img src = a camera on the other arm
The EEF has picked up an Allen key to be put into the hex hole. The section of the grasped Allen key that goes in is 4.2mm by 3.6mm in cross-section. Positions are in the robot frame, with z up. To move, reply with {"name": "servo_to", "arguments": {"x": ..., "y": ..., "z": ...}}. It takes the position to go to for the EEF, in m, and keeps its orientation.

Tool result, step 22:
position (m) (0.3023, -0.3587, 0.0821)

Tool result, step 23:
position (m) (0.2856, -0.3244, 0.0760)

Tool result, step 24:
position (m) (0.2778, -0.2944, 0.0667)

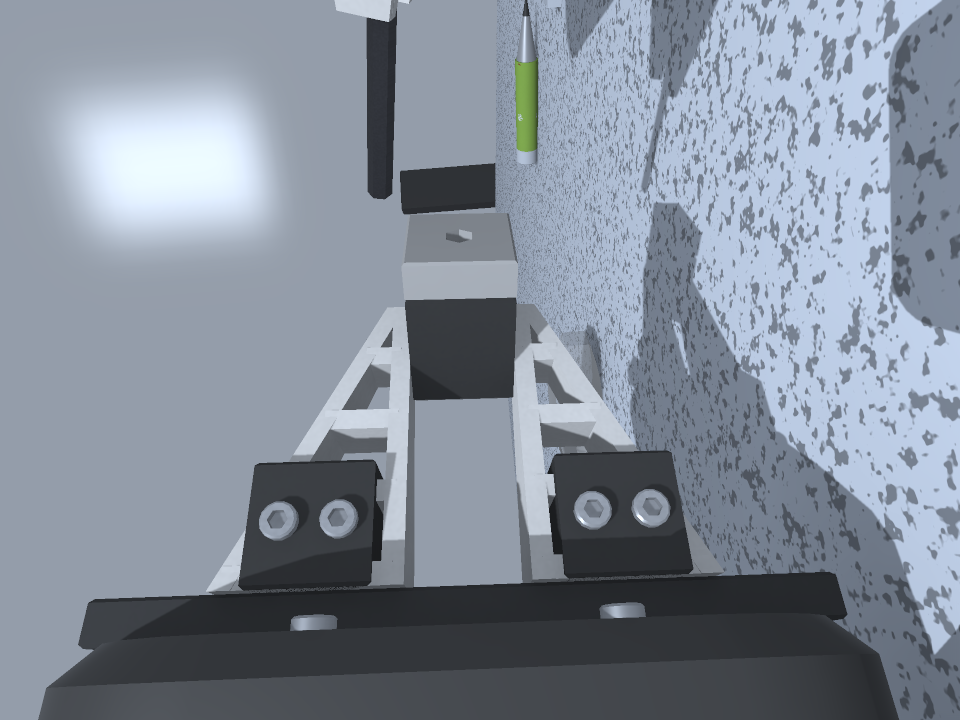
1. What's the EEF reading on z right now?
0.0667
